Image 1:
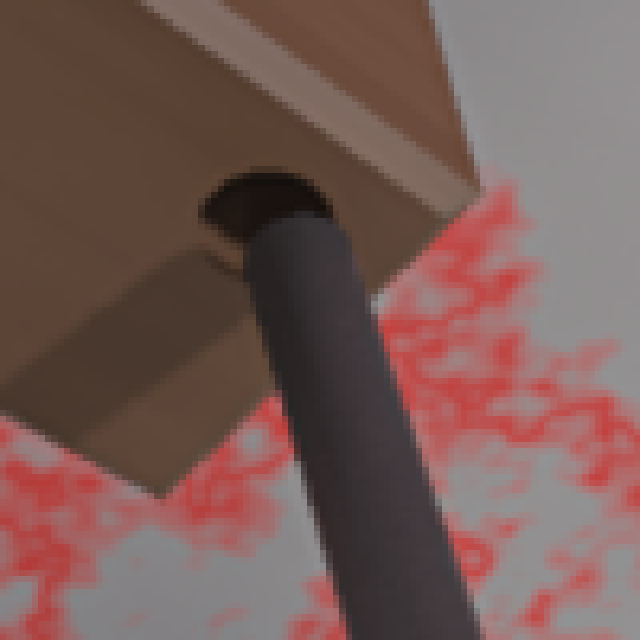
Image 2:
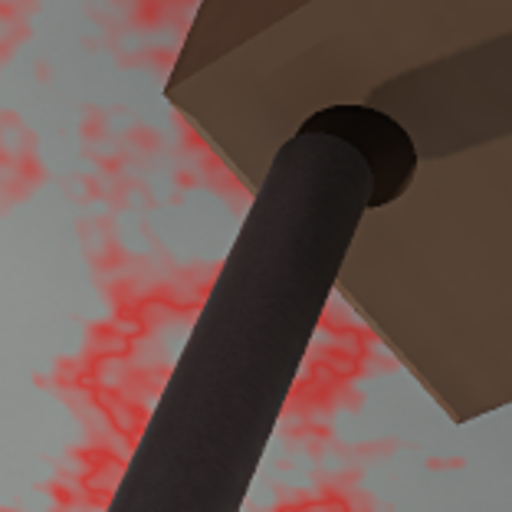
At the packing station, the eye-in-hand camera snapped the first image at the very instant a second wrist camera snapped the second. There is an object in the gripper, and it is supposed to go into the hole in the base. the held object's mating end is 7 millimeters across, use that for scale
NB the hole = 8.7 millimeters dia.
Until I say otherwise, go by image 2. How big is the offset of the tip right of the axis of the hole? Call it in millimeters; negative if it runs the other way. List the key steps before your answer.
Tip at [322, 176], hole at [354, 157]
Gap along the axis ≈ 3.3 mm
Pushed straight in, it lands at [331, 147]
Its miss has a component of 24.3 px left
Scale that way ≈ 14.52 px/mm
Offset = 24.3 / 14.52 = 1.7 mm
=> -1.7
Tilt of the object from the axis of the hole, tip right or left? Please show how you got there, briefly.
Tip at [322, 176]
30 mm back along its center line: [187, 479]
If it were straight, that would be at [222, 486]
The difference has a component of 35.4 px left
At about 17.07 px/mm, that's 35.4 / 17.07 = 2.1 mm
Its back end leans asin(2.1 / 30) = 4° that way, so its tip points right
=> Right
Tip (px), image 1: [298, 262]
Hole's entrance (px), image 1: [266, 227]
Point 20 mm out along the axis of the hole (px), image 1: [303, 438]
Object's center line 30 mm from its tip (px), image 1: [402, 597]
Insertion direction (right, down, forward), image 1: [-0.22, -0.74, 0.63]
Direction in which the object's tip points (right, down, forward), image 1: [-0.29, -0.73, 0.62]
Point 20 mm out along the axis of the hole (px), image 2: [294, 348]
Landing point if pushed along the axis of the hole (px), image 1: [292, 230]
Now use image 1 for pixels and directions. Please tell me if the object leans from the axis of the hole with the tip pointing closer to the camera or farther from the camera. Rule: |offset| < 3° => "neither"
neither
